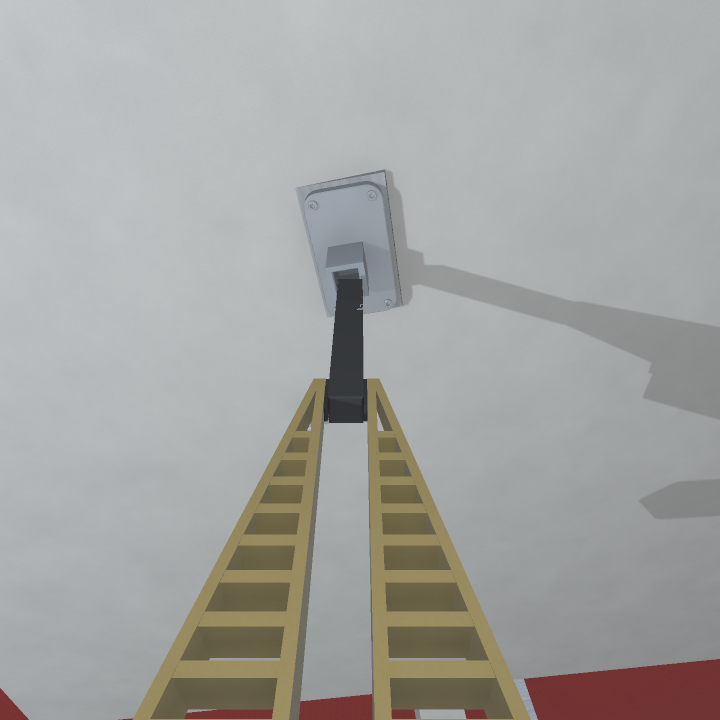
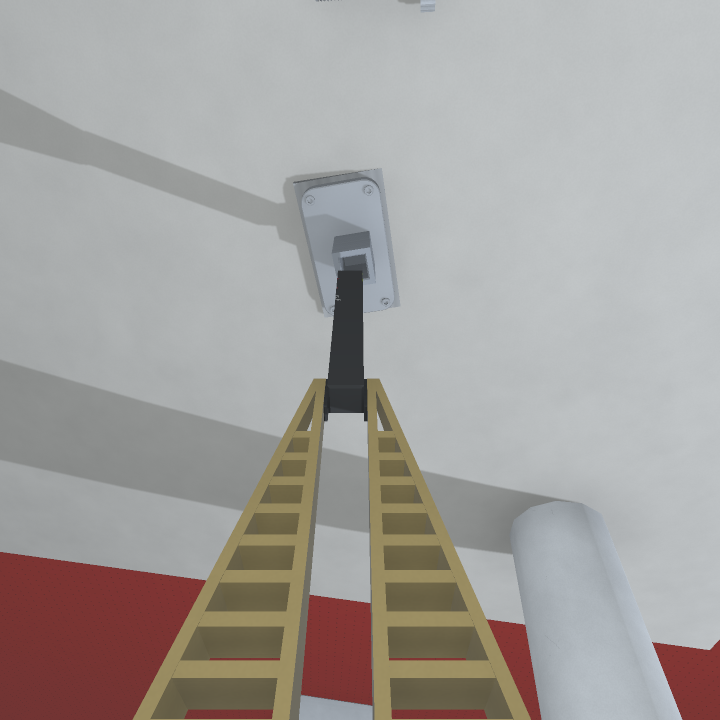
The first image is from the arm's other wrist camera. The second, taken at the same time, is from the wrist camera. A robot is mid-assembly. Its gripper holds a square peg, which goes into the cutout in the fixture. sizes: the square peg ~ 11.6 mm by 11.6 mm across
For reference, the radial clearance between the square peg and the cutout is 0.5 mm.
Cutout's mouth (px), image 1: [347, 282]
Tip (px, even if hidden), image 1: [350, 289]
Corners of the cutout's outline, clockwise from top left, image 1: [333, 272], [357, 268], [362, 291], [337, 294]
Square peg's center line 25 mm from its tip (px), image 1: [349, 314]
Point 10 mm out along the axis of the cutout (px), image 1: [347, 291]
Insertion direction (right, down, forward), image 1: [-0.01, -0.59, 0.81]
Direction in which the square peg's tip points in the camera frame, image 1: [0.00, -0.57, 0.82]
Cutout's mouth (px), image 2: [354, 268]
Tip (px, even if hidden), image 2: [350, 281]
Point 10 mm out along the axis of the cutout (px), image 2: [353, 276]
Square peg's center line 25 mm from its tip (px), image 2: [349, 306]
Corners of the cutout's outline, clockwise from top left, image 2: [339, 258], [364, 254], [368, 278], [344, 282]
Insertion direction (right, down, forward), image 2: [0.01, -0.54, 0.84]
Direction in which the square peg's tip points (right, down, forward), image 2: [0.00, -0.57, 0.82]
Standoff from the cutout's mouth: 11 mm
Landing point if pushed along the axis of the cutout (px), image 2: [351, 272]
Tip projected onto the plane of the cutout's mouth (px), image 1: [350, 278]

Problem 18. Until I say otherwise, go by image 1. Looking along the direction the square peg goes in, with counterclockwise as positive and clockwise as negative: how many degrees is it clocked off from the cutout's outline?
-9.6°

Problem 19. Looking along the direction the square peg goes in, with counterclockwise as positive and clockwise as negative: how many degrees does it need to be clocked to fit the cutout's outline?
9.6°

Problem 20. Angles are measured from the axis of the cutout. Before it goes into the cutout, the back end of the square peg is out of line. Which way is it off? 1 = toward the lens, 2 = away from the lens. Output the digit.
1

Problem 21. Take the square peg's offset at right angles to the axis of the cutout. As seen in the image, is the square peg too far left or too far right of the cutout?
Too far right

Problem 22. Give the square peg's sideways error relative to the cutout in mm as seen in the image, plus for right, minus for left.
+1 mm

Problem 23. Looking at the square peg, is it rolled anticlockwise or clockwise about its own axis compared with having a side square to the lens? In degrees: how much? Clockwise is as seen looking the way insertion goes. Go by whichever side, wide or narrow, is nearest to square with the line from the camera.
Anticlockwise, 2.6°

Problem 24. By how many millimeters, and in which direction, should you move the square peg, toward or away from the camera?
2 mm away from the camera
